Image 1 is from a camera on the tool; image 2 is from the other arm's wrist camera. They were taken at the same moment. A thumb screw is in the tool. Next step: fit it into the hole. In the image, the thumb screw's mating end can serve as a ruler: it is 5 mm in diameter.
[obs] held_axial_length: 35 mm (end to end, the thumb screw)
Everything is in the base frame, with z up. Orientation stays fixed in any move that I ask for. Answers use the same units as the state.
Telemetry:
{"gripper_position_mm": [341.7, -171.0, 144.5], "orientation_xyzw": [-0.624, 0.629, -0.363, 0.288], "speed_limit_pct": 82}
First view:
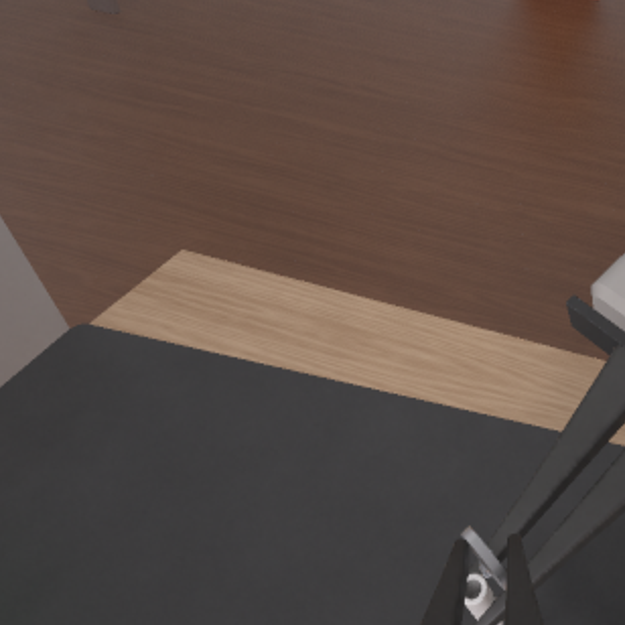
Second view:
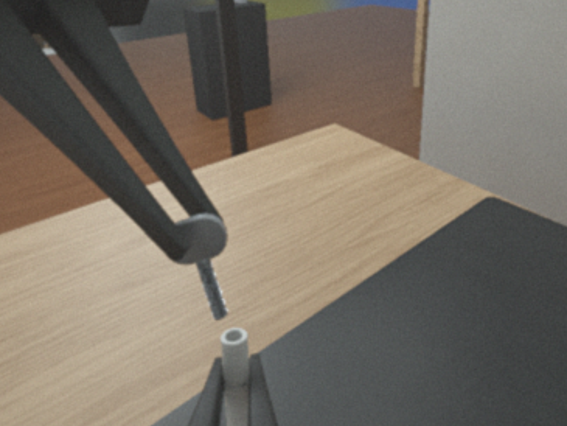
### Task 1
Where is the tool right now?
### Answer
[341.7, -171.0, 144.5]

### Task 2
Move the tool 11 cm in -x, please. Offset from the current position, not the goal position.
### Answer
[-110.0, 0.0, 0.0]
